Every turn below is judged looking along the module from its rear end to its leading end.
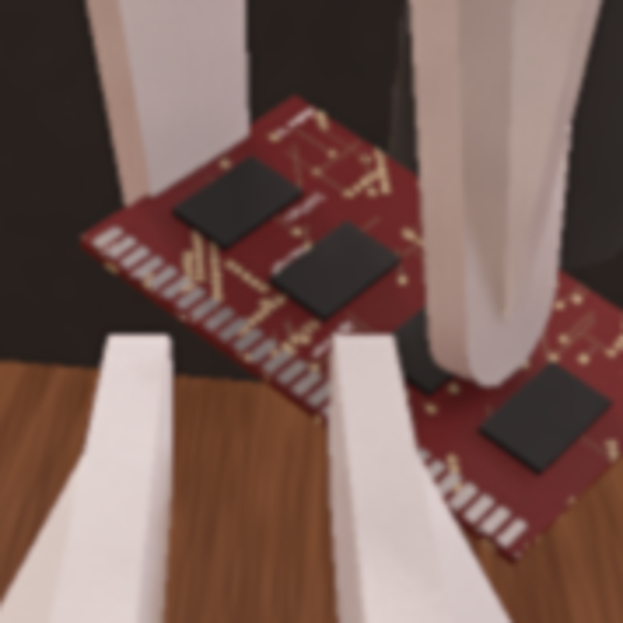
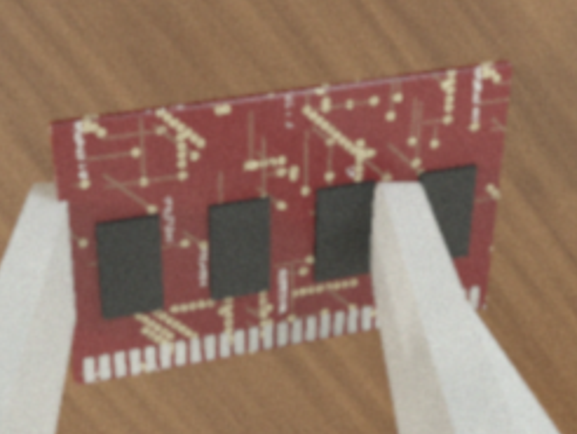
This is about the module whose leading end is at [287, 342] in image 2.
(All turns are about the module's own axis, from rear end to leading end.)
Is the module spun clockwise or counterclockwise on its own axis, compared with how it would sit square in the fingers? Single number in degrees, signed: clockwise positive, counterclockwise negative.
-17
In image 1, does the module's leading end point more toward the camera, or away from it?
Toward
